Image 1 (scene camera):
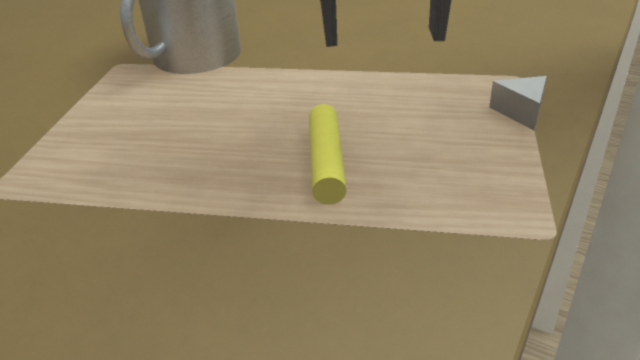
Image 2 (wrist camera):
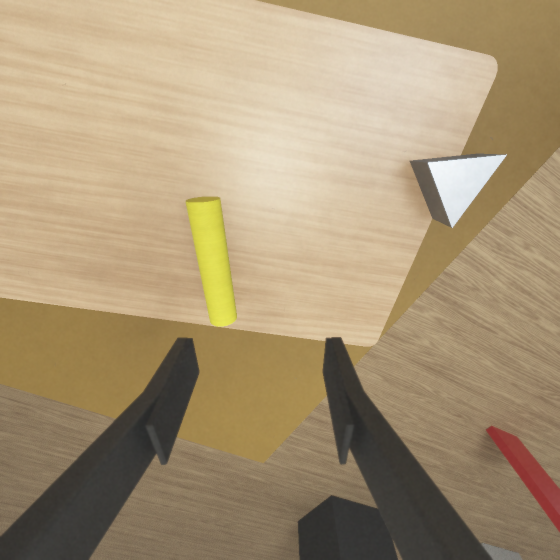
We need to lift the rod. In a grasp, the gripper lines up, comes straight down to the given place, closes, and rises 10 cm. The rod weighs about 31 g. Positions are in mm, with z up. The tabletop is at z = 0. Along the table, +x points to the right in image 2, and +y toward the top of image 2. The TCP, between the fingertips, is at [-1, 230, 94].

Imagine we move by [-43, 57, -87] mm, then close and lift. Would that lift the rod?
Yes.

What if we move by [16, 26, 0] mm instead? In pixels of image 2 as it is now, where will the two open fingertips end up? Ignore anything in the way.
[228, 305] and [370, 305]

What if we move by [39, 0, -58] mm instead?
[283, 289] and [371, 289]

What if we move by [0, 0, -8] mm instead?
[201, 342] and [321, 342]

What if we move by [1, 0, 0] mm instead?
[199, 355] and [326, 354]

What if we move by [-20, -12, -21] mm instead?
[173, 344] and [278, 344]

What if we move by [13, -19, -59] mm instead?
[245, 313] and [327, 313]

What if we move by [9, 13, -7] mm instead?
[217, 321] and [344, 321]

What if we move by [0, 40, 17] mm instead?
[161, 297] and [342, 297]
